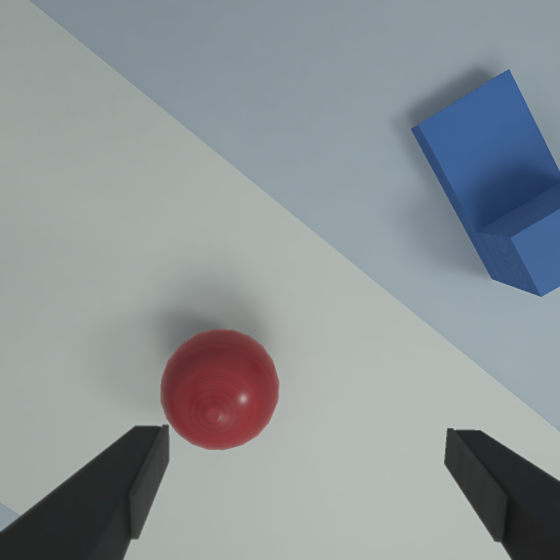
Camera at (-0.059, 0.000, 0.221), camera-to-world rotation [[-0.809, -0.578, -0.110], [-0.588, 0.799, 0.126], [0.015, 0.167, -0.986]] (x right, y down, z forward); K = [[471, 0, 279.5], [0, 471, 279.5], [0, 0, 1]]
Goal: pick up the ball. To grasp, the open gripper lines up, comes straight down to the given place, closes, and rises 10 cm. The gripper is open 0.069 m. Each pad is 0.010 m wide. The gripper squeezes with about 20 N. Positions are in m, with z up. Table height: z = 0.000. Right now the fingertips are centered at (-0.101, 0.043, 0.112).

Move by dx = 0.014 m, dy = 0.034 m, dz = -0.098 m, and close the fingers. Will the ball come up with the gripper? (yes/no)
yes

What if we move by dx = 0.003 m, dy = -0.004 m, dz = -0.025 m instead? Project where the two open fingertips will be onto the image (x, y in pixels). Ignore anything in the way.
(186, 385) and (416, 388)
